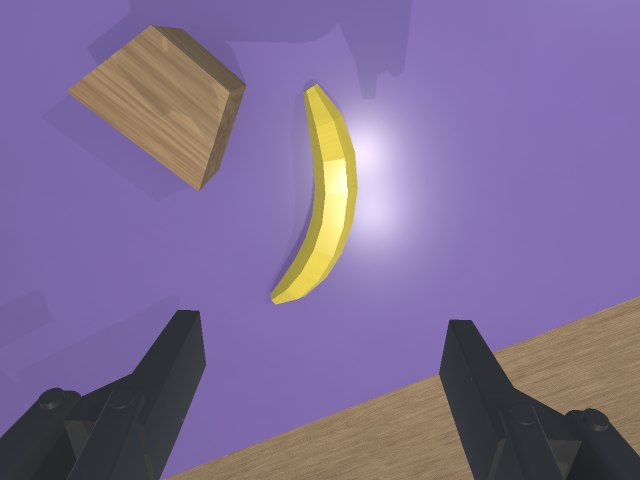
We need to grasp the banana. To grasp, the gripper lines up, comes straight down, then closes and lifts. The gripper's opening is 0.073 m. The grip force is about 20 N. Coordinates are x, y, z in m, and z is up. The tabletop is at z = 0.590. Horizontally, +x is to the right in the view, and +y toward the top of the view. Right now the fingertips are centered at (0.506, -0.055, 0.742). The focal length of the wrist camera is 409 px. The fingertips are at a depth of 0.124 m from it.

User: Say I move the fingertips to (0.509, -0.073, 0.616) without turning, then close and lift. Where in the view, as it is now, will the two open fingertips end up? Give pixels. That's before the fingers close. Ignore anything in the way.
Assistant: (271, 227) and (393, 231)

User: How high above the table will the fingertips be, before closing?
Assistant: 0.026 m

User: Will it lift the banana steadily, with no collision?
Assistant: No.

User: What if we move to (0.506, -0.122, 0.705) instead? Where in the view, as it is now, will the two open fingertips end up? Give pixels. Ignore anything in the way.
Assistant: (244, 403) and (404, 409)

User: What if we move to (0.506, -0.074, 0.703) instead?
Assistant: (235, 314) and (414, 320)
